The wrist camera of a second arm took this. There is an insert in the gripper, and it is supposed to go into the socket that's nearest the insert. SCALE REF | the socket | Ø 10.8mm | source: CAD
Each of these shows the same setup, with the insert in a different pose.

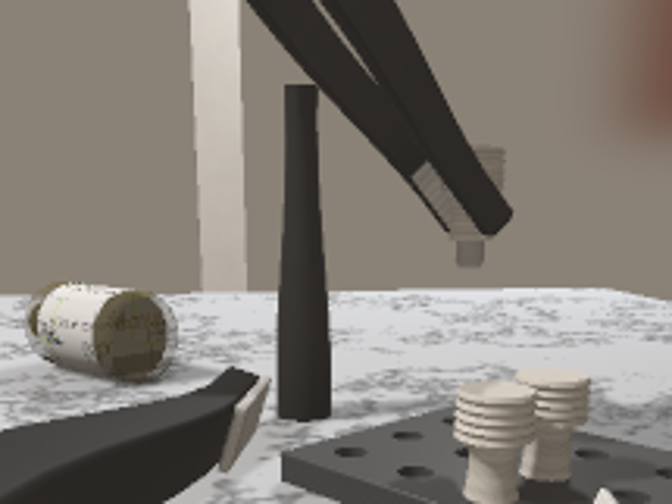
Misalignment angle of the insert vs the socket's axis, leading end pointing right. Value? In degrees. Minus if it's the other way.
1

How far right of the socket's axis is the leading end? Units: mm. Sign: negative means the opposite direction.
1.7

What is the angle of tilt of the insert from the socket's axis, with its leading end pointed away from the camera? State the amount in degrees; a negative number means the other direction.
0
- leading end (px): [469, 267]
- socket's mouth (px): [456, 421]

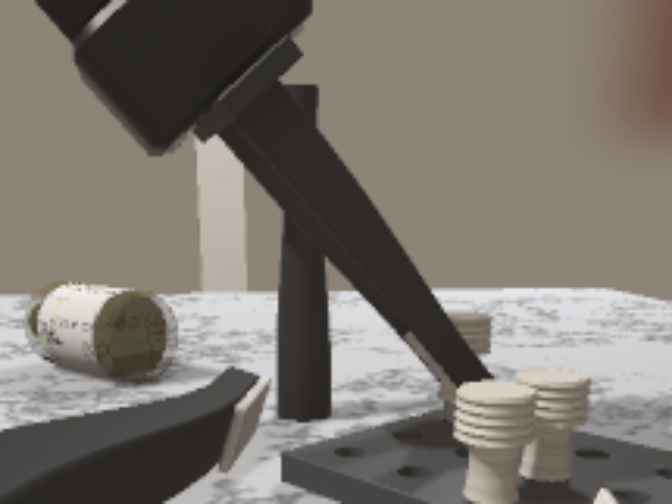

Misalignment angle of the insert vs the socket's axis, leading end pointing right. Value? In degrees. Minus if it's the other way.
0

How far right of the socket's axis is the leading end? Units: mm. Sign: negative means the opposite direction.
0.0

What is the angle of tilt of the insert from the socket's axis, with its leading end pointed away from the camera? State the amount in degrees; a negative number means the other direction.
0
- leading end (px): [456, 420]
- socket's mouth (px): [456, 421]

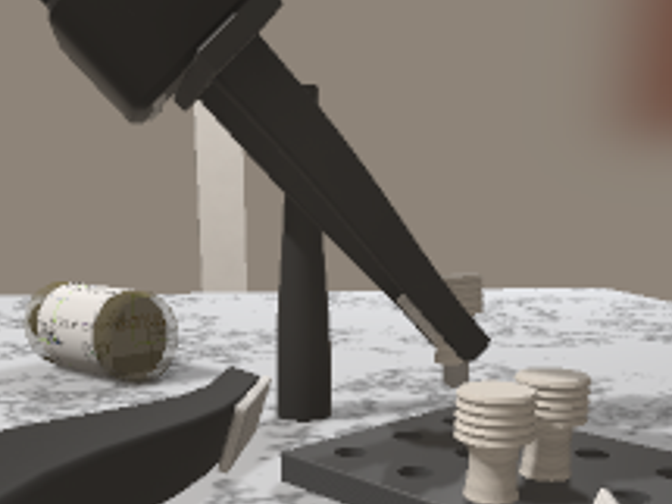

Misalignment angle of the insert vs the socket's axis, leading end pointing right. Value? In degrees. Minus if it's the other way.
5

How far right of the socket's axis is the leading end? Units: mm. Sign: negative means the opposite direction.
-0.8

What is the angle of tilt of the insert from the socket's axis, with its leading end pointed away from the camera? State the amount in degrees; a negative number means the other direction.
-3
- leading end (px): [456, 385]
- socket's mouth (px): [456, 421]

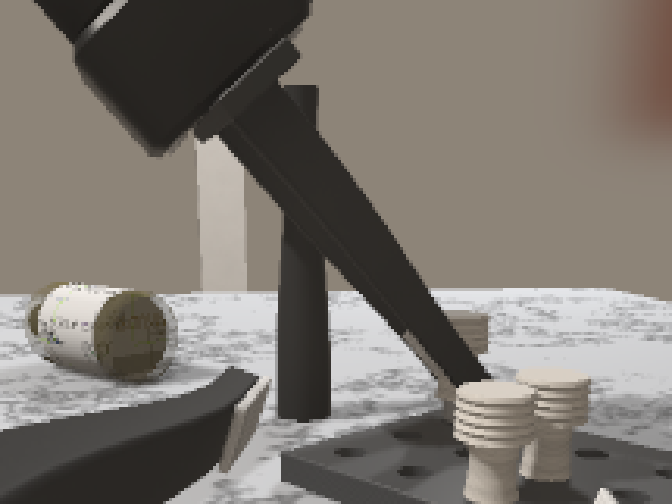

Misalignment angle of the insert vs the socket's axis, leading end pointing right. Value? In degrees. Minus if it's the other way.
0

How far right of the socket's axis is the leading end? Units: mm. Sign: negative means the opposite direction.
-0.8

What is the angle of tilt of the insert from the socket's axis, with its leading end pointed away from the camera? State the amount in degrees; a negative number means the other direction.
0
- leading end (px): [454, 419]
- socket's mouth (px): [456, 421]

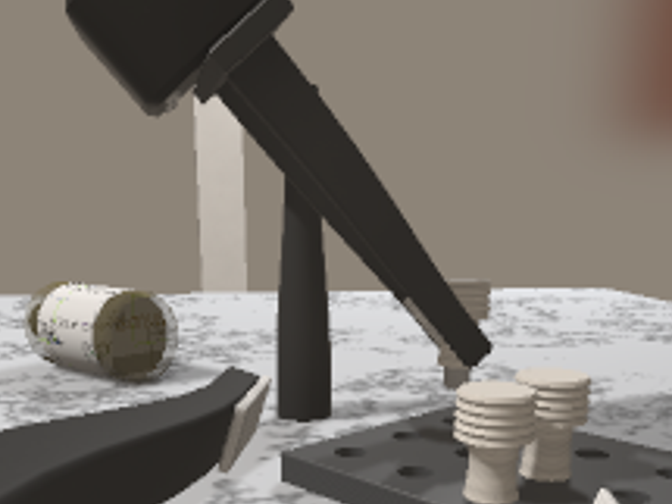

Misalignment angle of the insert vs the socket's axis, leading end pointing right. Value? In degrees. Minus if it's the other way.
1

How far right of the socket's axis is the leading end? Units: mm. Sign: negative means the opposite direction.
-0.5

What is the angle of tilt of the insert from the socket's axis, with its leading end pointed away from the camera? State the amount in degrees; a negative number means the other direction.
-2
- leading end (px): [457, 388]
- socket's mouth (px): [456, 421]
